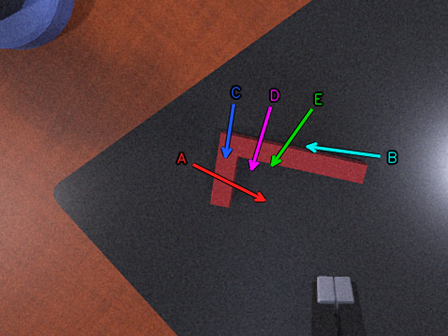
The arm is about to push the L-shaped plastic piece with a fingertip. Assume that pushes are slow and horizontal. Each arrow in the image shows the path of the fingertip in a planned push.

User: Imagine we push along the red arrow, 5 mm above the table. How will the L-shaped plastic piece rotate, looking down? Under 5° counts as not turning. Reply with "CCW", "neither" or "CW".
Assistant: CCW

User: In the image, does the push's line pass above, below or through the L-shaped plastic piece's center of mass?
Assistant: Below it

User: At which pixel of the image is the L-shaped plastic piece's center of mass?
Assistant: [274, 163]

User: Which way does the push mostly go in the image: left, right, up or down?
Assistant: right
